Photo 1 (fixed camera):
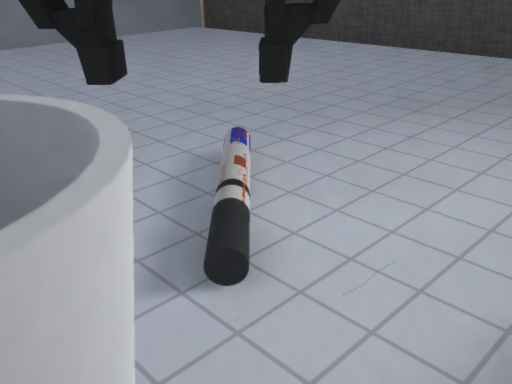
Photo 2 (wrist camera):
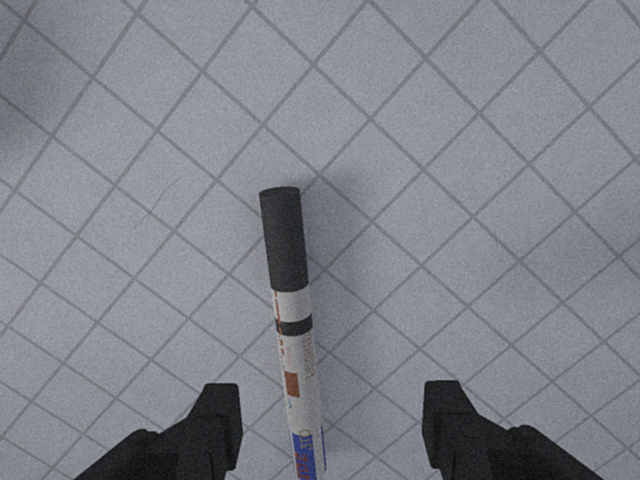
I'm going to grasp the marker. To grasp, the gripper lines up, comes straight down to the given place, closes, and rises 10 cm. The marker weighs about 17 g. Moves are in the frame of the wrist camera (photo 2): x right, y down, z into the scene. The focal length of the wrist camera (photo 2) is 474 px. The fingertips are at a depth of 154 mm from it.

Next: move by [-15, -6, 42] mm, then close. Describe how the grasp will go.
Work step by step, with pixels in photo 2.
Open fingertips: [221, 360] and [363, 358]
Their height above the table: 21 mm
Way in: clear.
Between the pads: nothing. They close 5 mm short of it.
Answer: The fingers miss it, and close on air.

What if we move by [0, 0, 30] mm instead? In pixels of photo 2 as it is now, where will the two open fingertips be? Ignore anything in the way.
[253, 382] and [406, 380]

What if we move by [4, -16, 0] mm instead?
[253, 361] and [434, 358]
